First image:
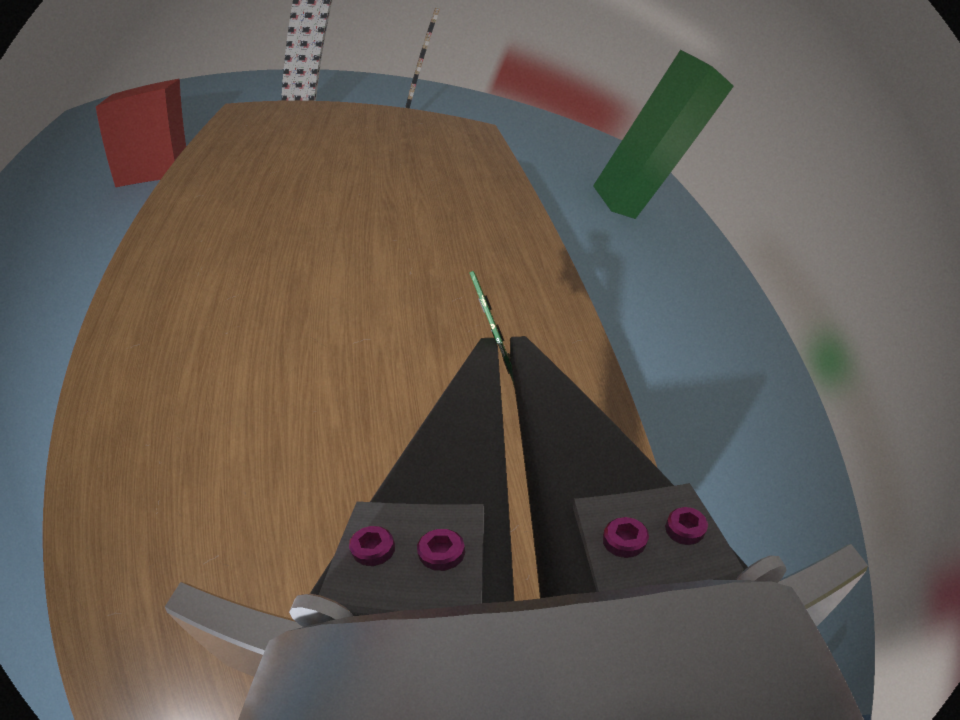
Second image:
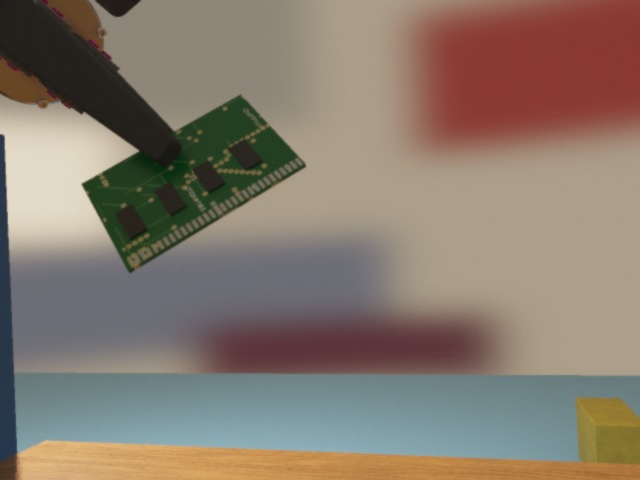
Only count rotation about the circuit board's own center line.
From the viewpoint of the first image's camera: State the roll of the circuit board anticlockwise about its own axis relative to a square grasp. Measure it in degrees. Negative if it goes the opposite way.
+19.0
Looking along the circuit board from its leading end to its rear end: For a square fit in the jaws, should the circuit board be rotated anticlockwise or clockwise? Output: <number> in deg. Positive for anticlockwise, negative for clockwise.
+19.0
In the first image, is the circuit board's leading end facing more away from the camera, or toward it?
Away
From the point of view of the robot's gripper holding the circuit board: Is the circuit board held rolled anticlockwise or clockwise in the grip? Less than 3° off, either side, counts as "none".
Anticlockwise
